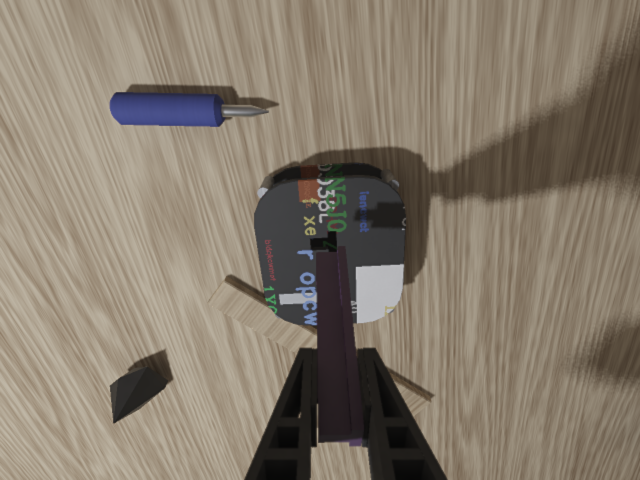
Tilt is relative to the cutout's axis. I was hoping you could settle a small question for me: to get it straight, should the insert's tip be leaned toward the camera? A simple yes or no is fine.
No
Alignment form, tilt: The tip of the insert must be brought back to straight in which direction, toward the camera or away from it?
The tip must be brought back 16° away from the camera.
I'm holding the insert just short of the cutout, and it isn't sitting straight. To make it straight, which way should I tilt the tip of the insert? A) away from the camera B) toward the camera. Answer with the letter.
A
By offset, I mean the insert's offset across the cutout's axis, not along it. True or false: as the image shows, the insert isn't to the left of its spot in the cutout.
True
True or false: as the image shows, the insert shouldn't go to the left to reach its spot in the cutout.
False
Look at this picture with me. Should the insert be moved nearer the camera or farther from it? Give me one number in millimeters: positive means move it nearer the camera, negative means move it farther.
-7 mm
